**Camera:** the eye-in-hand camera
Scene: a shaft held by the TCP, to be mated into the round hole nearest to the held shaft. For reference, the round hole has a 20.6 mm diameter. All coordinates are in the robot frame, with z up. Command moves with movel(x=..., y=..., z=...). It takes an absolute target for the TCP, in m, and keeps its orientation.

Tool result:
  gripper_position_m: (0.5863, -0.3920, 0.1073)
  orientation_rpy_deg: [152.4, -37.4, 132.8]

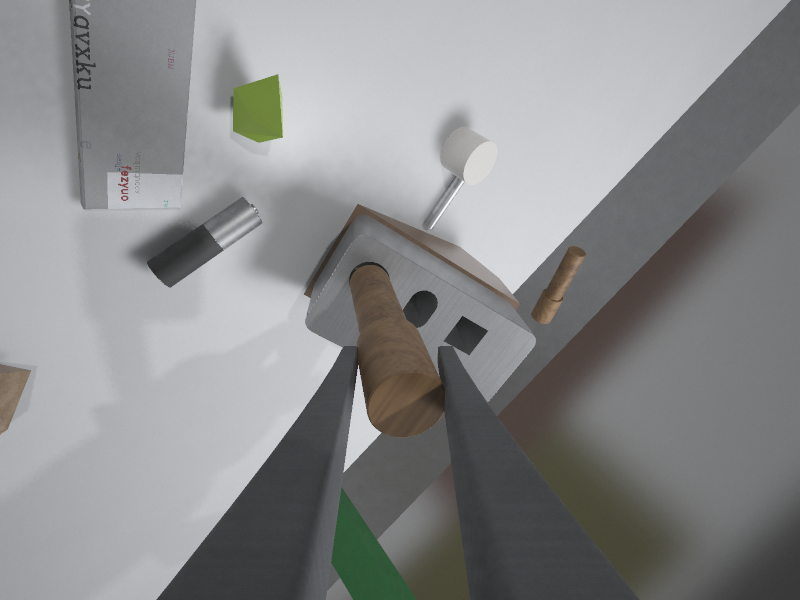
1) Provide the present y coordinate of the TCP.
-0.3920
